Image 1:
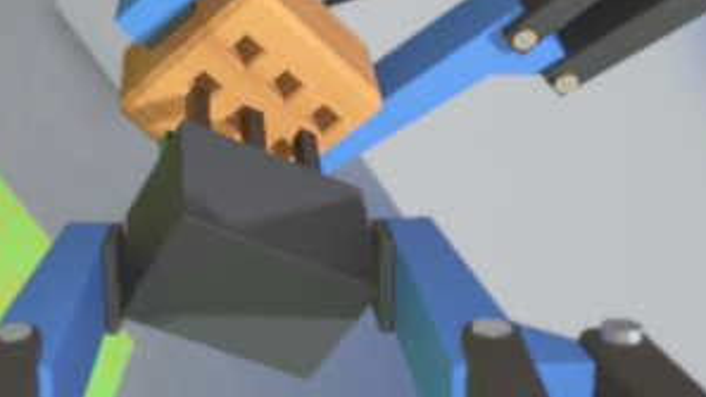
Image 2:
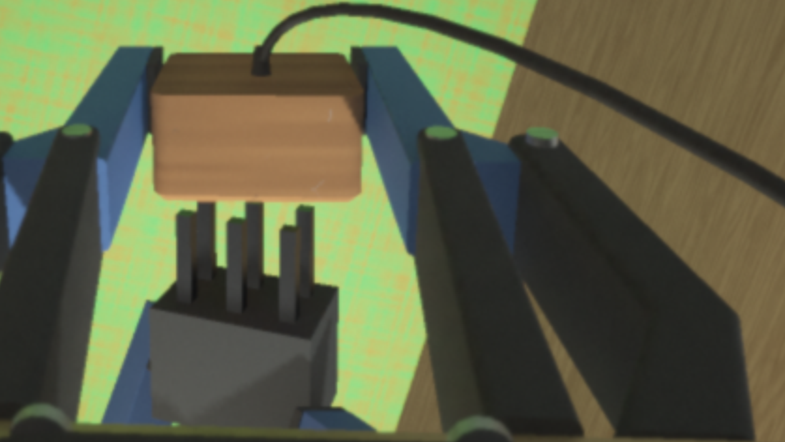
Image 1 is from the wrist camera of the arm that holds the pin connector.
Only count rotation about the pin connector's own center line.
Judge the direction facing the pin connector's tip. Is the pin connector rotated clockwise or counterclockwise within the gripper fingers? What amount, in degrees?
counterclockwise, 29°

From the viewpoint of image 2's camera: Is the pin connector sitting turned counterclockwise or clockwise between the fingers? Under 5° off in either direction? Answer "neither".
counterclockwise

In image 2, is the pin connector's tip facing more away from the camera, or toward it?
toward
